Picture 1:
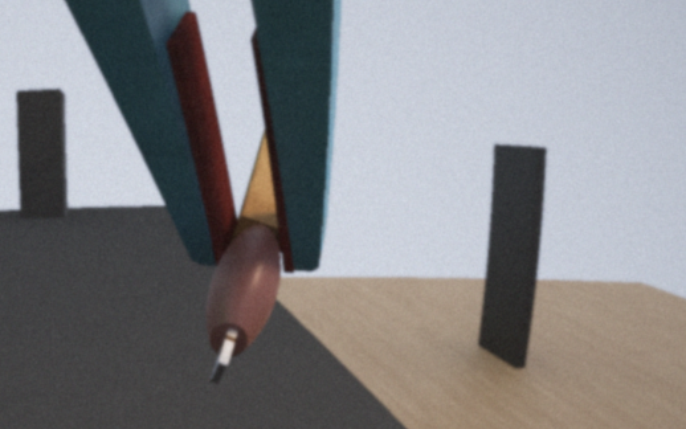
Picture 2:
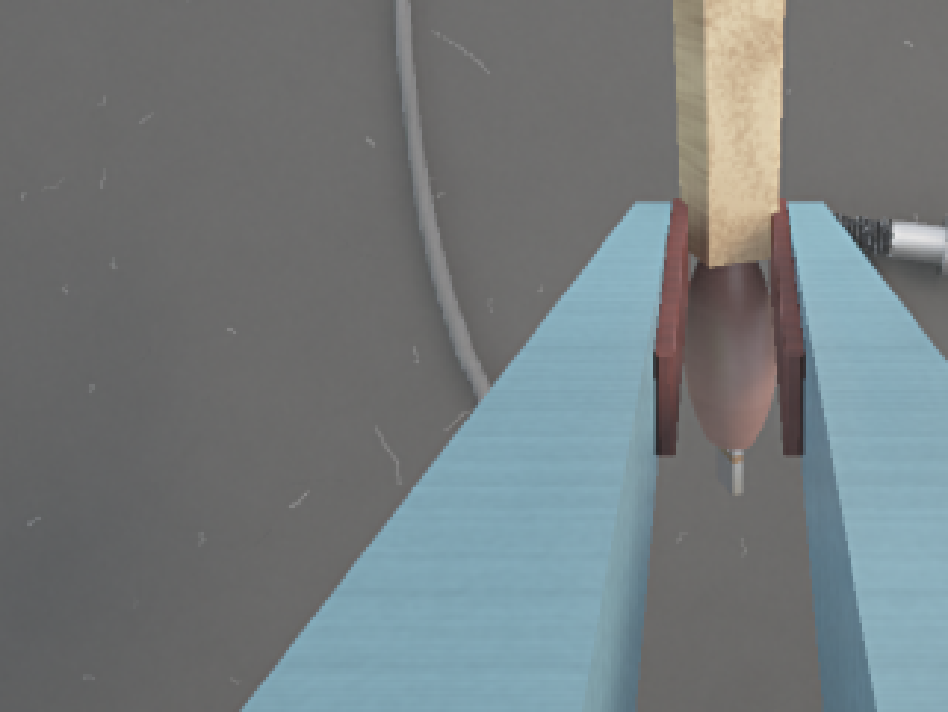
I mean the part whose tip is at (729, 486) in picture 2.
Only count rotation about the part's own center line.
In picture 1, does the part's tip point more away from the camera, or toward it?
toward
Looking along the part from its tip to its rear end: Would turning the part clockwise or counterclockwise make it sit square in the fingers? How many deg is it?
counterclockwise, 23 degrees
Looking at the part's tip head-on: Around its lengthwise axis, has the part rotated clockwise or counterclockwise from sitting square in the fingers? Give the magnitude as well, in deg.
clockwise, 23 degrees
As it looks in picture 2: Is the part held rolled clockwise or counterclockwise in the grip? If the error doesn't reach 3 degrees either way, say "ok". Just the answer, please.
counterclockwise
